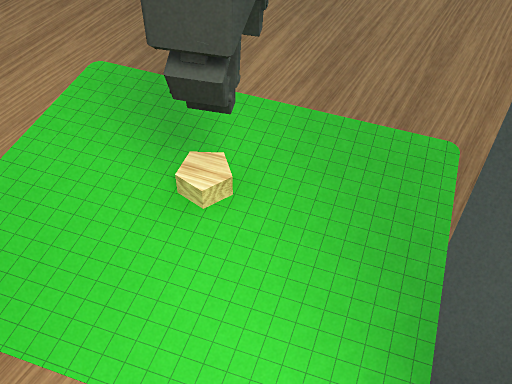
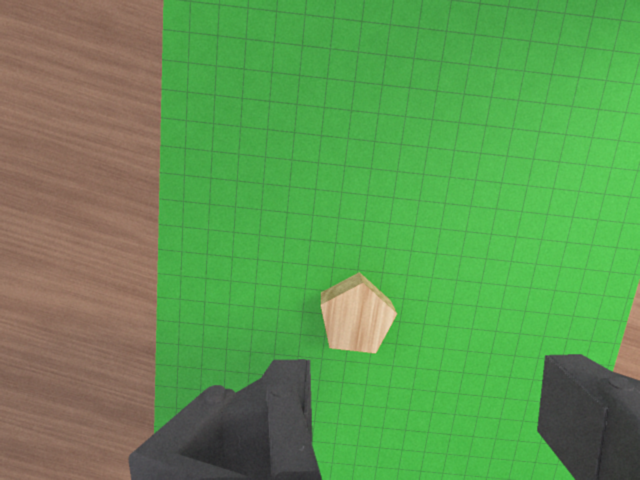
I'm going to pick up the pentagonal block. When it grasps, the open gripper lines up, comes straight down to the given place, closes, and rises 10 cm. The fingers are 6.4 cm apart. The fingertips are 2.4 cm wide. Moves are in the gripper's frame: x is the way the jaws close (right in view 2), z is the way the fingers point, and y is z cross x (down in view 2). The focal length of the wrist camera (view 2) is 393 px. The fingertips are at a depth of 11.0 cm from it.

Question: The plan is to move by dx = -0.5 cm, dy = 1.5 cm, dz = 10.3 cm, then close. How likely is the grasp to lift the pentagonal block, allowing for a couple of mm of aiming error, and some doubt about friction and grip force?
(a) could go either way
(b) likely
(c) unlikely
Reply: a

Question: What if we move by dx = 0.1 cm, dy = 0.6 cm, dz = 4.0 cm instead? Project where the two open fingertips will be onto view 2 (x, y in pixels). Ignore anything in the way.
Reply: (317, 348) and (485, 345)

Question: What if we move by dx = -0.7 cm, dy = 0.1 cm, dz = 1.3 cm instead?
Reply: (288, 375) and (493, 372)

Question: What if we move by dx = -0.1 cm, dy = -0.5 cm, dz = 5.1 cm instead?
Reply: (311, 311) and (469, 308)
